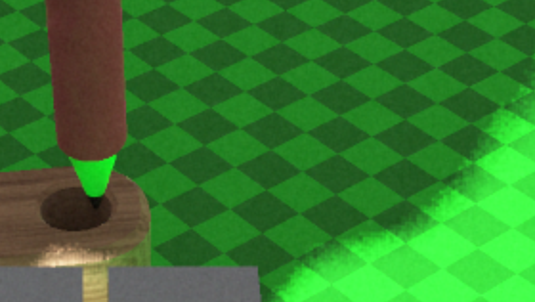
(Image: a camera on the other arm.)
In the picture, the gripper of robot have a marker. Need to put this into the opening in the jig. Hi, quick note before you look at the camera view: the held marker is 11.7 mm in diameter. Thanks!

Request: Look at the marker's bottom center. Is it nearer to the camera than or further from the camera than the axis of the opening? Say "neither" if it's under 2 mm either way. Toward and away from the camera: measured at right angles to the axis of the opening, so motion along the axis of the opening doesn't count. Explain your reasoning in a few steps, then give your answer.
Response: Bottom at x=96, y=206, opening at x=75, y=205
Gap along the axis ≈ 1.5 mm
Pushed straight in, it lands at x=96, y=213
Its miss has a component of 9.1 px nearer to the camera
Scale that way ≈ 3.55 px/mm
Offset = 9.1 / 3.55 = 2.6 mm
So: Nearer
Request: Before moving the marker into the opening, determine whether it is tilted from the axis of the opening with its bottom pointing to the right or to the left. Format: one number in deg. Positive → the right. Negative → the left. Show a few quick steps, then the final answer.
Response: Bottom at x=96, y=206
30 mm back along its center line: x=88, y=87
If it were straight, that would be at x=91, y=61
The difference has a component of 4.0 px to the left
At about 6.15 px/mm, that's 4.0 / 6.15 = 0.7 mm
Its top leans asin(0.7 / 30) = 1° that way, so its bottom points to the right
So: +1
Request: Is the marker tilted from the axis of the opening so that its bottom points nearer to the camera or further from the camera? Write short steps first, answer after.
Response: Bottom at x=96, y=206
30 mm back along its center line: x=88, y=87
If it were straight, that would be at x=91, y=61
The difference has a component of 21.9 px nearer to the camera
At about 3.41 px/mm, that's 21.9 / 3.41 = 6.4 mm
Its top leans asin(6.4 / 30) = 12° that way, so its bottom points further from the camera
So: Further
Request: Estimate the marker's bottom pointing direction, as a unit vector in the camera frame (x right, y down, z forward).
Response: [0.02, 0.71, 0.70]
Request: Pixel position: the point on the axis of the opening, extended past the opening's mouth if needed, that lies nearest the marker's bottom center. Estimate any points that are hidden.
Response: x=75, y=198
